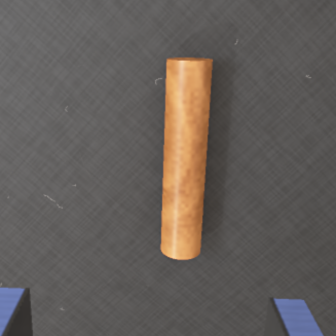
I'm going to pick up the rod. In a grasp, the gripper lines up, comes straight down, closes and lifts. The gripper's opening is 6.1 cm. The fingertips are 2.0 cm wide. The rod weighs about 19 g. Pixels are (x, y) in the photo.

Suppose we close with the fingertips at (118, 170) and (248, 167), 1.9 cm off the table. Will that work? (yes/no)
no
